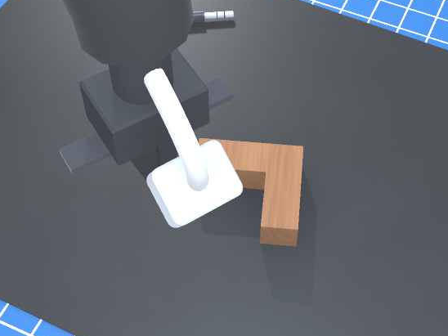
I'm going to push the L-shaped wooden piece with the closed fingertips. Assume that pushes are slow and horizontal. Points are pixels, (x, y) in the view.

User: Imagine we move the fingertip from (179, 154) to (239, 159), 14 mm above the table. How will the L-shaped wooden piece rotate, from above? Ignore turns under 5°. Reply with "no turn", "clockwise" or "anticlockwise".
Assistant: clockwise
